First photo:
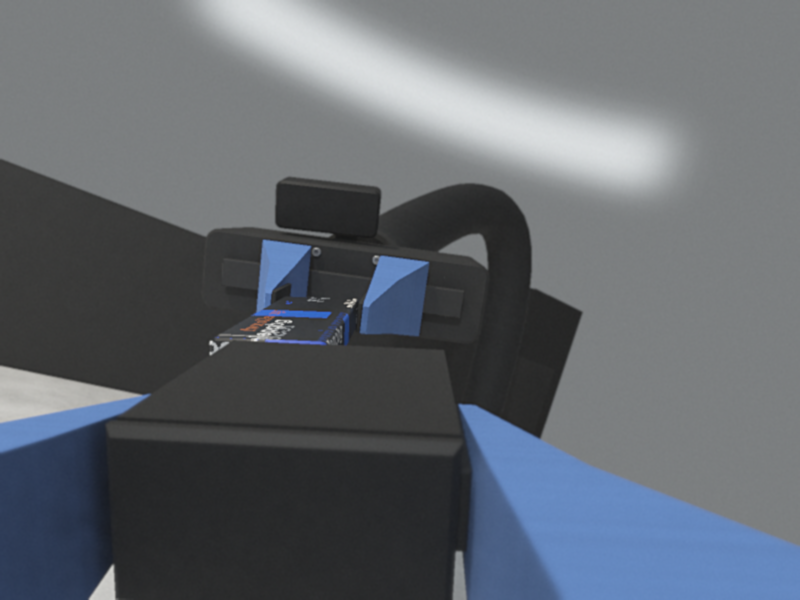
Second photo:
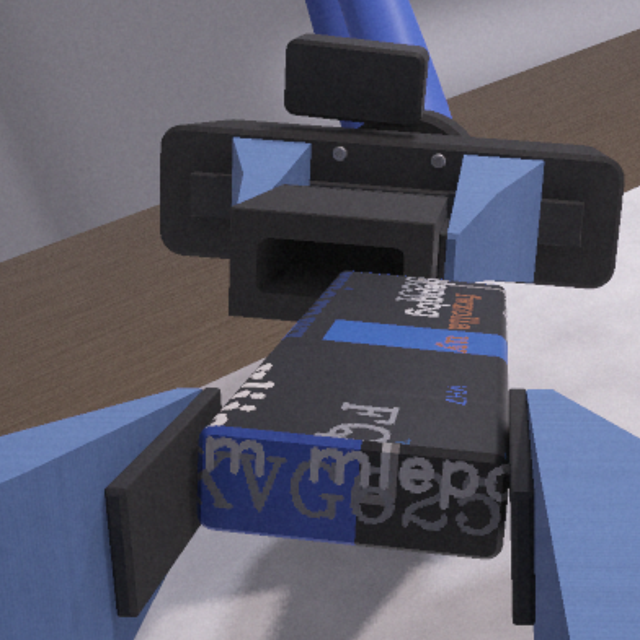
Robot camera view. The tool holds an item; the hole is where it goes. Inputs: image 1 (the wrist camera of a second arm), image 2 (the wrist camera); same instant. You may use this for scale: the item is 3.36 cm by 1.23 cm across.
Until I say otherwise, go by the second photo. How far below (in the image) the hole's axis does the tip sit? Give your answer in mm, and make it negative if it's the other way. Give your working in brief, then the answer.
Tip at [420, 306], hole at [329, 270]
Gap along the axis ≈ 26.4 mm
Pushed straight in, it lands at [431, 277]
Its miss has a component of 5.4 px down in the image
Scale that way ≈ 4.2 px/mm
Offset = 5.4 / 4.2 = 1.3 mm
Answer: 1.3
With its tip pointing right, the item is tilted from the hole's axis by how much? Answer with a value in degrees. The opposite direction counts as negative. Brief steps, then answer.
Tip at [420, 306]
50 mm back along its center line: [386, 398]
If it were straight, that would be at [386, 398]
The difference has a component of 0.0 px left
At about 7.08 px/mm, that's 0.0 / 7.08 = 0.0 mm
Its rear end leans asin(0.0 / 50) = 0° that way
Answer: 0
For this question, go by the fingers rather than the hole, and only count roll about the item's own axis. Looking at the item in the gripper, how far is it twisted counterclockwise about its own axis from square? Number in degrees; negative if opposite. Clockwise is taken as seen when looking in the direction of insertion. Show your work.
Across its tip, its midline runs from [340, 299] to [500, 314]
Square in the fingers, that would run from [340, 307] to [500, 306]
So it's rolled about 6° clockwise
Answer: -6
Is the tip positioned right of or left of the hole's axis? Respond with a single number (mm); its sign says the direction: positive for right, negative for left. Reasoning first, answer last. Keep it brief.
Tip at [420, 306], hole at [329, 270]
Gap along the axis ≈ 26.4 mm
Pushed straight in, it lands at [431, 277]
Its miss has a component of 101.6 px right
Scale that way ≈ 4.28 px/mm
Offset = 101.6 / 4.28 = 23.7 mm
Answer: 23.7
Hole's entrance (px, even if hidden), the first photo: [337, 400]
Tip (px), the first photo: [267, 361]
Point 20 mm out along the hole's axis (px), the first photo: [348, 373]
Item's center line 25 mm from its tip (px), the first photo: [289, 340]
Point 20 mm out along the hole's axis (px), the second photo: [309, 291]
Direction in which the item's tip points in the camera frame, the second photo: [0.06, -0.18, 0.98]
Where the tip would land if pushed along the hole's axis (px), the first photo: [234, 393]
